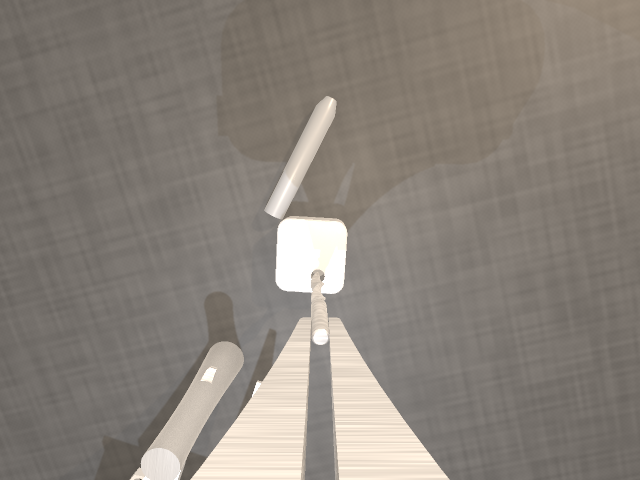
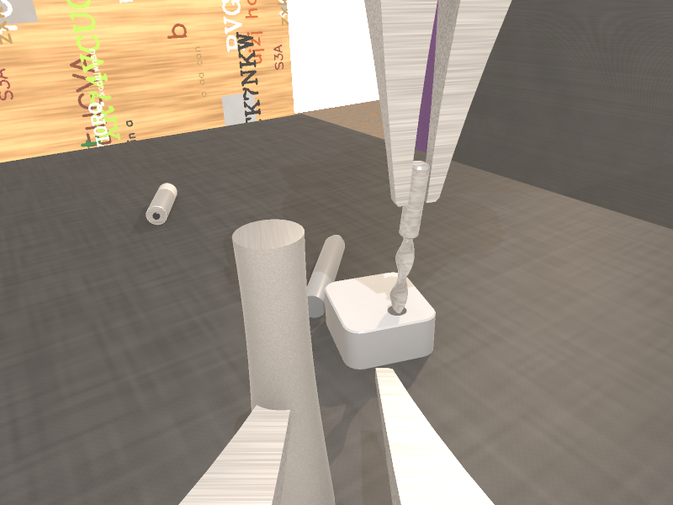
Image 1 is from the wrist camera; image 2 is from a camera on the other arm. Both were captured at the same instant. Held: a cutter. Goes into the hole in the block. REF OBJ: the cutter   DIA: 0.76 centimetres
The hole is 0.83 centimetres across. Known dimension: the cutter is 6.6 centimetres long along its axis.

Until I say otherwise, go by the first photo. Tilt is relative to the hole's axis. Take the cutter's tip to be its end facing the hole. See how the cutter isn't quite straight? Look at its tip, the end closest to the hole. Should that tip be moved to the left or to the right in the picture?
Right
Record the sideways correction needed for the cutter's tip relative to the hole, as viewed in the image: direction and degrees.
Right, 3°
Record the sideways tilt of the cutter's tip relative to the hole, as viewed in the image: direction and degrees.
Left, 3°
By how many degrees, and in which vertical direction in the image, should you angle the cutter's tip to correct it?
7° down
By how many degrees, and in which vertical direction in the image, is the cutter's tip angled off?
7° up
